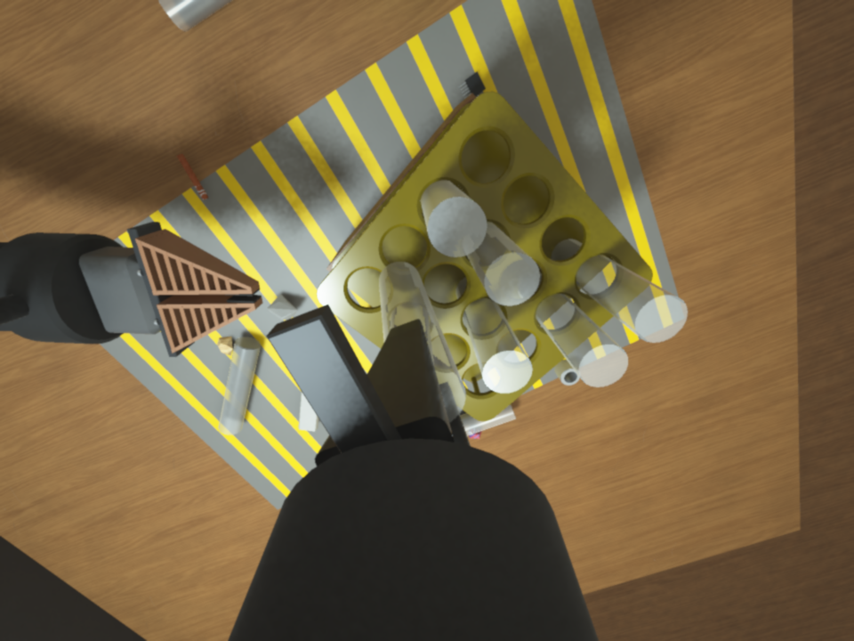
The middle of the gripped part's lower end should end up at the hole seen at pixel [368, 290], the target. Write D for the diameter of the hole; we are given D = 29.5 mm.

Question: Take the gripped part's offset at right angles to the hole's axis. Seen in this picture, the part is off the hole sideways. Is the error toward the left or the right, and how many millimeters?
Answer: Toward the right, 19.0 mm

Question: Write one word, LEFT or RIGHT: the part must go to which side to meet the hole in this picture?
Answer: LEFT

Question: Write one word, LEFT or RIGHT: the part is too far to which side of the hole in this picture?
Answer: RIGHT

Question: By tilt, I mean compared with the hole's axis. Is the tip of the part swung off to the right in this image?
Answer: No.

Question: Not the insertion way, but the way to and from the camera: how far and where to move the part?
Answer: 12.8 mm farther from the camera

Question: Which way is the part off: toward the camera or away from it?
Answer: Toward the camera, 12.8 mm.

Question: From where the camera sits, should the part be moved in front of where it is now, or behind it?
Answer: behind
